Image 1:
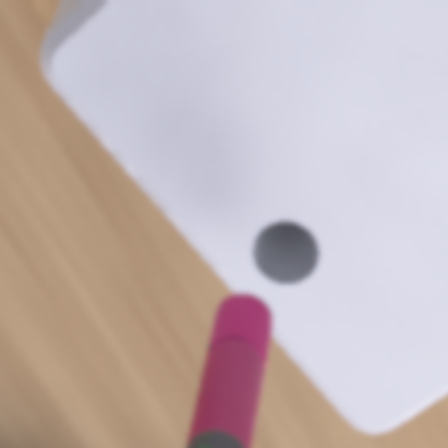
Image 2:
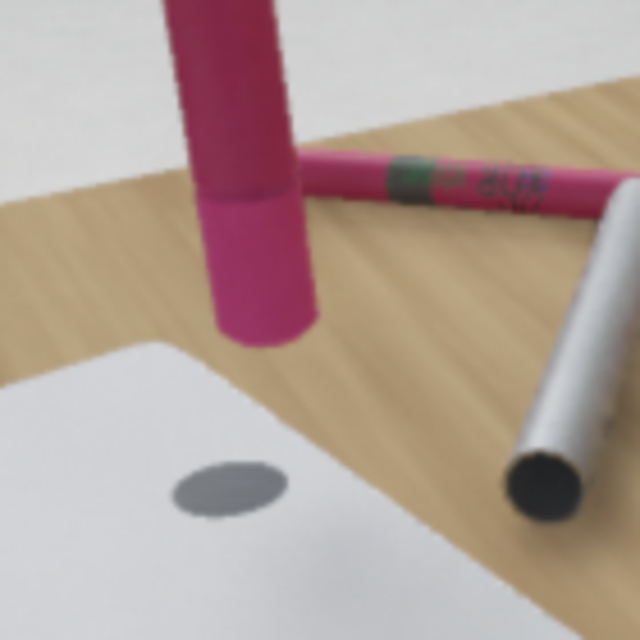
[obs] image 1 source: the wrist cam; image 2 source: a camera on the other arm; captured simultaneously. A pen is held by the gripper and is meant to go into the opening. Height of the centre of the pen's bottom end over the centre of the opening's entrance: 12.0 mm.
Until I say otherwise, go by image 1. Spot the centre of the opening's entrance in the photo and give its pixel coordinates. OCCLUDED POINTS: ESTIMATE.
[285, 253]
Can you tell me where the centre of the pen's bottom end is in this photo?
[244, 315]
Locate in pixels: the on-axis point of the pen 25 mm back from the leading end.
[223, 421]
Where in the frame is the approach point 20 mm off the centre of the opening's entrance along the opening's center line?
[272, 330]
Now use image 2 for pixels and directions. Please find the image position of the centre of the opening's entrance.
[229, 488]
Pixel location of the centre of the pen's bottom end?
[269, 332]
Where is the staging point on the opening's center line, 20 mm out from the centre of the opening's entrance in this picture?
[188, 247]
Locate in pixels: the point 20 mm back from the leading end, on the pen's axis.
[229, 72]
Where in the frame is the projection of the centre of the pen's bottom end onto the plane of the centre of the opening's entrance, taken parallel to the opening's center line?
[291, 471]
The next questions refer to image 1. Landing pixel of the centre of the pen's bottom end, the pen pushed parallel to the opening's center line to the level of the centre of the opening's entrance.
[254, 270]
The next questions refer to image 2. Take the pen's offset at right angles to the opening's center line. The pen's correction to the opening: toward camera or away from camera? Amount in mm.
Toward camera, 1.3 mm.
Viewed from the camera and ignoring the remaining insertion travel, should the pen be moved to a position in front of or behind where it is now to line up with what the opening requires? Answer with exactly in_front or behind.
in_front
